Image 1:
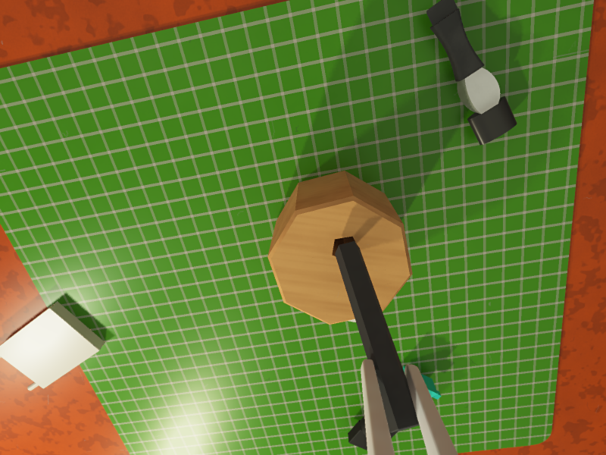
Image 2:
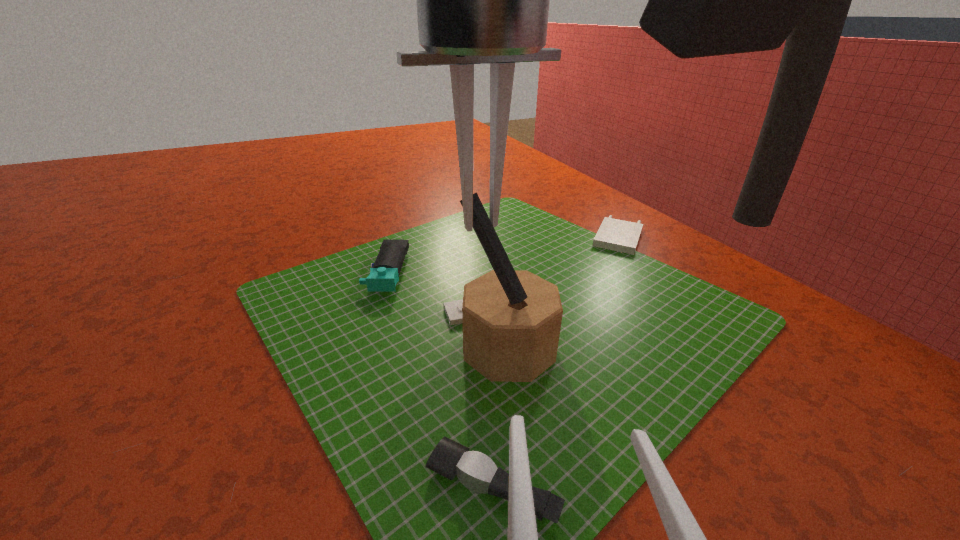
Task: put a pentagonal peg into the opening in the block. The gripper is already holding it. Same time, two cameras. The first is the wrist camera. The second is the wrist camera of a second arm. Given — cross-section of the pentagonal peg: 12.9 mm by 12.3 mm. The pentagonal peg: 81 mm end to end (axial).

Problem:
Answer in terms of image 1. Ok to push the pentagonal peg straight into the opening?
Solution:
Not yet. Swing the pentagonal peg's rear end 6° to the left and 34° nearer to the camera, pivoting on its tip. Shift the pentagonal peg 0.8 mm to the left and 2.3 mm further from the camera. Then guide it straight in.

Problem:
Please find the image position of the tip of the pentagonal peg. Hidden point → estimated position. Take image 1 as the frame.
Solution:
x=346, y=248

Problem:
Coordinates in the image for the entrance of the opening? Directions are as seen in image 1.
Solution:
x=345, y=248

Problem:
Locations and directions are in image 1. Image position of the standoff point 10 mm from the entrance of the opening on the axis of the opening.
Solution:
x=347, y=257

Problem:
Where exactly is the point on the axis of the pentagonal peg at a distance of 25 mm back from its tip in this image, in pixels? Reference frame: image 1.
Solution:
x=361, y=293

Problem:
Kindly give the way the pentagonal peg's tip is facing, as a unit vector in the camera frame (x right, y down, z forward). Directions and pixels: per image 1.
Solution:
[-0.21, -0.80, 0.56]

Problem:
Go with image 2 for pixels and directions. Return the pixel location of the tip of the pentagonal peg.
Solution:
x=519, y=300

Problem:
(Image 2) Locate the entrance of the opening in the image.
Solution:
x=517, y=303

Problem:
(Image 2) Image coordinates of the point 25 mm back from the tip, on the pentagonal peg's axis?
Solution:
x=504, y=269

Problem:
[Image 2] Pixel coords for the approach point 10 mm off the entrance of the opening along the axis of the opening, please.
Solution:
x=518, y=292

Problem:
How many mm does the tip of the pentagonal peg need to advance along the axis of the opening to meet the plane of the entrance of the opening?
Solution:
4.5 mm

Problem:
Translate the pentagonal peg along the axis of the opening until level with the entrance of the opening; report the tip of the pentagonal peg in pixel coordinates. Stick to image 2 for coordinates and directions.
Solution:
x=519, y=305

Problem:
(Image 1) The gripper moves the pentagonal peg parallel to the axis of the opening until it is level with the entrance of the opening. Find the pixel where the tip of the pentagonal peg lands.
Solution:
x=346, y=244
